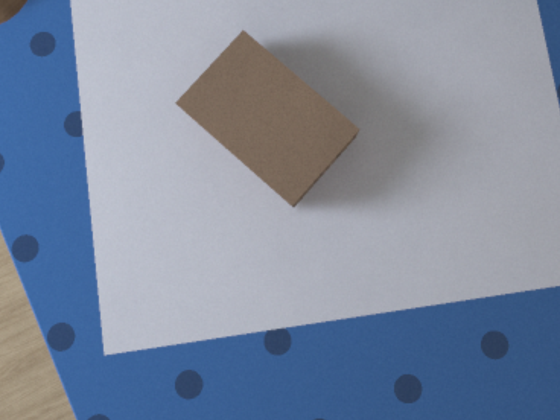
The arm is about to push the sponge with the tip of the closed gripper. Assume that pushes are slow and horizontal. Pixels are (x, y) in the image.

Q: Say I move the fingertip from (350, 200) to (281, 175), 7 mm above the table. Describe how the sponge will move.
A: It slides, and turns clockwise by about 10° (seen from above).
